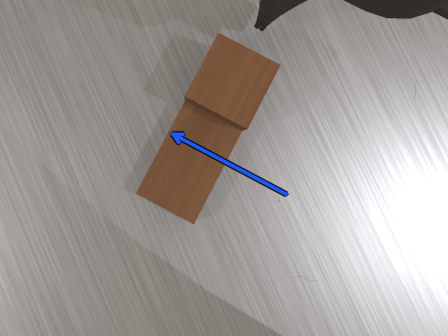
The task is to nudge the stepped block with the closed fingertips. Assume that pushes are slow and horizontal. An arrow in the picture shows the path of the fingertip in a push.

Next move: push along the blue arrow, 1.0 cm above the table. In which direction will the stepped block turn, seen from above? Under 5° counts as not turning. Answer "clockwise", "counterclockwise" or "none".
clockwise
